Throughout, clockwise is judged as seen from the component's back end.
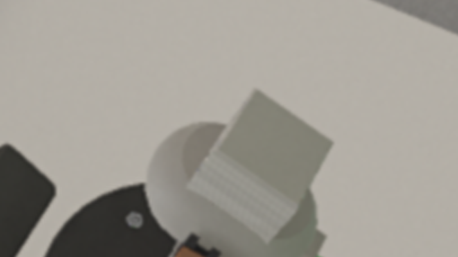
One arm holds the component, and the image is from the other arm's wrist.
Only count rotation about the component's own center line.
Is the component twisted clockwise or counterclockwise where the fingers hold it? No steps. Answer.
Counterclockwise
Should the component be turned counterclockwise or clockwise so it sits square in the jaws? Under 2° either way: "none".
Clockwise
